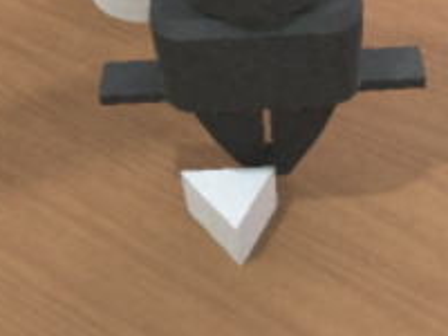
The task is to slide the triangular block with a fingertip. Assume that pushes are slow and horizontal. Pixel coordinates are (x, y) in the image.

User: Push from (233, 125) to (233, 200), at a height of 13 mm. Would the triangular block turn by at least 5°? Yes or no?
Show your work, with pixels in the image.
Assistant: In the image, it goes mostly down.
The center of mass is at (232, 208).
The push's line passes through the center of mass.
Pushing down, through the center of mass, slides it with almost no turn.
Answer: No
